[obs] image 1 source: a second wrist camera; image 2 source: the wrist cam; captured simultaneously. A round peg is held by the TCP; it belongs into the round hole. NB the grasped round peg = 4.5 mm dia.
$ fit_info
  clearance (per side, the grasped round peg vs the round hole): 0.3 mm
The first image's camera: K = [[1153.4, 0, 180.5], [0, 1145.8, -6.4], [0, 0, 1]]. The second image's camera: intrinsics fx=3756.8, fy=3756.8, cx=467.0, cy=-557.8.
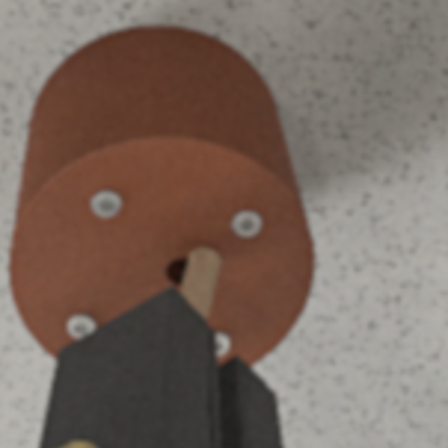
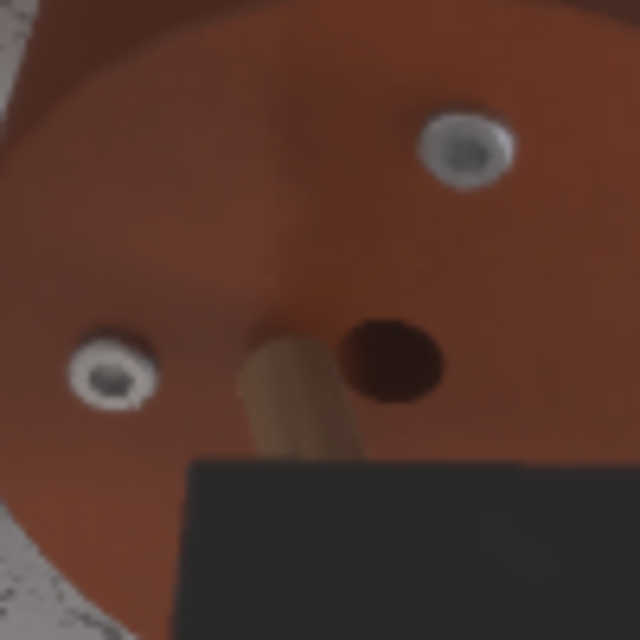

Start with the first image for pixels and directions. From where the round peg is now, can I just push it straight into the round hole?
No. Tilt the round peg's tail end 16.1° to the right and 12.7° nearer to the camera, pivoting on its tip. Shift the round peg 3.8 mm to the left and 2.6 mm further from the camera. Then guide it straight in.
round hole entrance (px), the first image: [181, 271]
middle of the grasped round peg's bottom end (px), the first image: [206, 257]
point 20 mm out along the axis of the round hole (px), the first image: [189, 362]
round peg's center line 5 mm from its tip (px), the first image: [199, 283]
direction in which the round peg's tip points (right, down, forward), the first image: [0.21, -0.57, 0.79]
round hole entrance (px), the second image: [389, 361]
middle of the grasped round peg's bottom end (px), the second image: [286, 371]
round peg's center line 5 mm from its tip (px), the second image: [311, 445]
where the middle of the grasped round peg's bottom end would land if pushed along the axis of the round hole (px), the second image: [289, 359]
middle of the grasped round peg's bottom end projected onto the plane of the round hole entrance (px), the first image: [205, 254]
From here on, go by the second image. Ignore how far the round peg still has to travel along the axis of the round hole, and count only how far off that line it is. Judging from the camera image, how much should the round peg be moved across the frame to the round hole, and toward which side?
4.5 mm toward the right
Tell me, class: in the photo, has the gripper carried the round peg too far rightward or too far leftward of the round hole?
It has carried it too far leftward.
